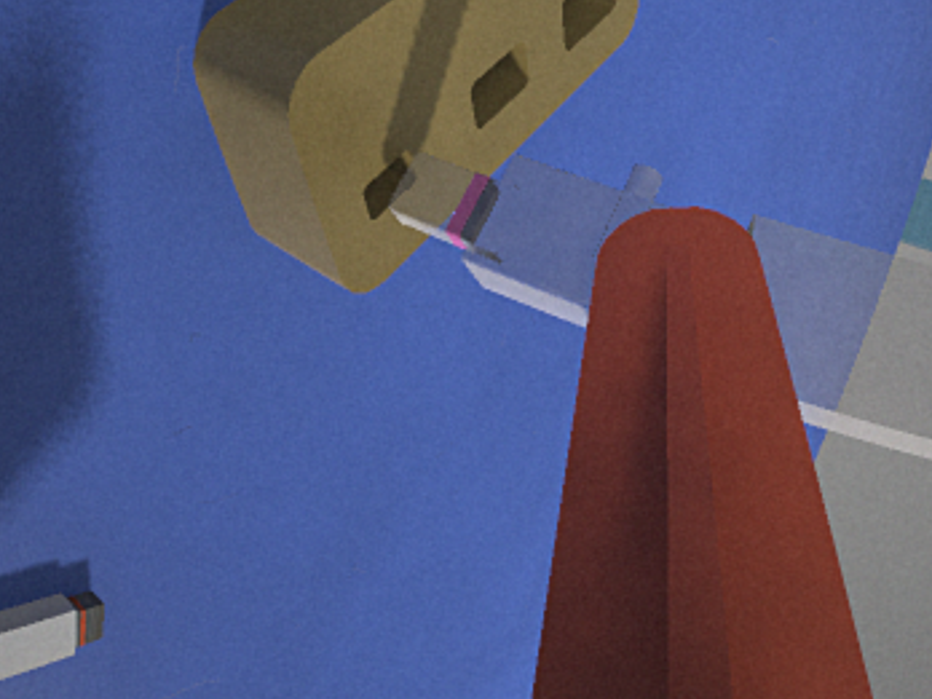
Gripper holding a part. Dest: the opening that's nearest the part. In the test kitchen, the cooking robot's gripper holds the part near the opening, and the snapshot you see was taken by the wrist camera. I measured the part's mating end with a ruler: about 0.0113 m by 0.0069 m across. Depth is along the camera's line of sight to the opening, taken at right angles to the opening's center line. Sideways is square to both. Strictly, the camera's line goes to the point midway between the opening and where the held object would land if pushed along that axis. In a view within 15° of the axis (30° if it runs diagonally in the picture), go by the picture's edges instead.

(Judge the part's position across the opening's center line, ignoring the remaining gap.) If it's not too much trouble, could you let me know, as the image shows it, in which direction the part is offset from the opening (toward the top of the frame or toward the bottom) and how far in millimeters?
Toward the top of the frame, 1.2 mm

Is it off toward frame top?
Yes

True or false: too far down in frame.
False

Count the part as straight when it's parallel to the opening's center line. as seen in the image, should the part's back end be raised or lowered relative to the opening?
it should be lowered.

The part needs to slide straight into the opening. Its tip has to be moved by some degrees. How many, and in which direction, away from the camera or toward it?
7 degrees, away from the camera.

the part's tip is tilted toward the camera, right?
yes

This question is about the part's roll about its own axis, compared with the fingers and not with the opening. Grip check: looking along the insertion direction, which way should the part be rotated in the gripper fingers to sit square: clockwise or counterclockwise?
Clockwise

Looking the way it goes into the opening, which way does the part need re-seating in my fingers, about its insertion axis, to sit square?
Clockwise

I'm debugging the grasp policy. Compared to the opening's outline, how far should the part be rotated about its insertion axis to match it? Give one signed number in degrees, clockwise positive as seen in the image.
21°
